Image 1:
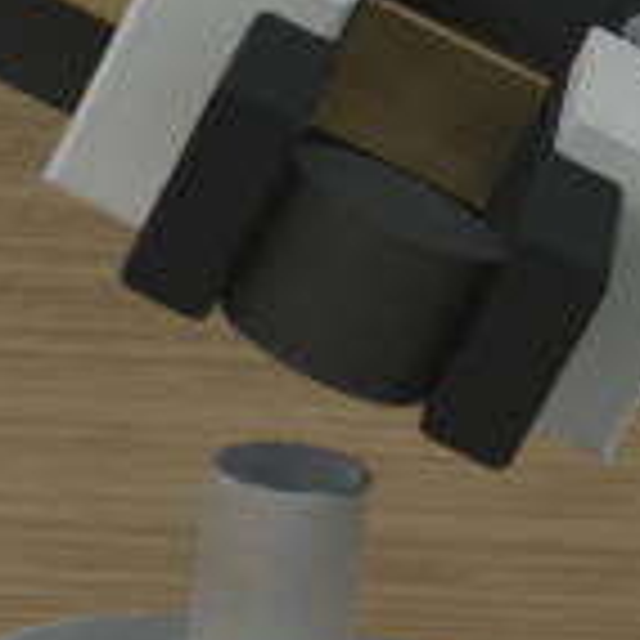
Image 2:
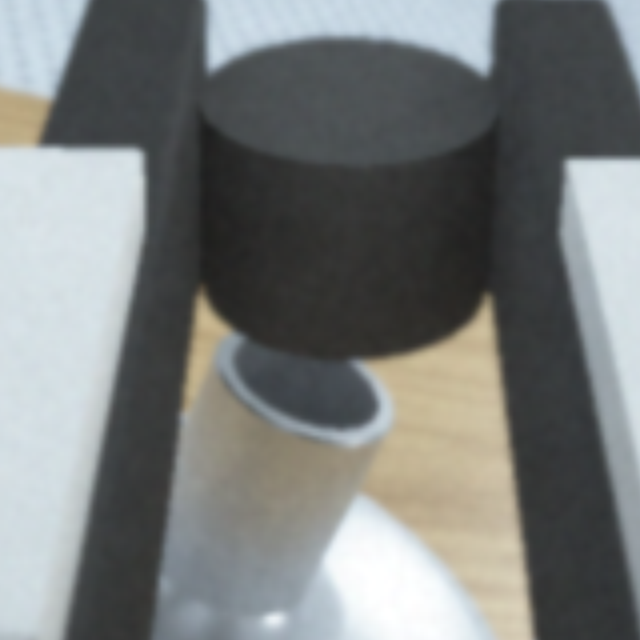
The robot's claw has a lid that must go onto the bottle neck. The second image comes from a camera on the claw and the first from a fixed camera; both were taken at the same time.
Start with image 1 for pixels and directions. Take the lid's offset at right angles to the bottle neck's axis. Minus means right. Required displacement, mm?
1.3 mm
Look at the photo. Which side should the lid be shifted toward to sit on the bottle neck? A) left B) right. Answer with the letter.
A
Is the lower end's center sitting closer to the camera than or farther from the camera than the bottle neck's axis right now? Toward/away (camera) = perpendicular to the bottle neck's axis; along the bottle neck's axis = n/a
farther
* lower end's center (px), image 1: (320, 348)
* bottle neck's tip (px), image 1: (291, 467)
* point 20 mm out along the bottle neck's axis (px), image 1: (316, 258)
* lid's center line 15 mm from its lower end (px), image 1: (397, 205)
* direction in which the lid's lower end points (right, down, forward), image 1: [-0.40, 0.83, 0.39]
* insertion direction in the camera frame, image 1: [-0.06, 0.93, 0.37]
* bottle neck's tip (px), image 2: (306, 381)
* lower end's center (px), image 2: (344, 285)
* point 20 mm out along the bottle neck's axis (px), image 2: (404, 165)
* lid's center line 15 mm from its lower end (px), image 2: (349, 100)
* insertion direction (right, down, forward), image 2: [-0.35, 0.87, 0.33]
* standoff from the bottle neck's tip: 10.7 mm
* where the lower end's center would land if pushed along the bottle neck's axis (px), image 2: (292, 398)
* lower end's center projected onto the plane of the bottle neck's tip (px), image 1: (307, 458)
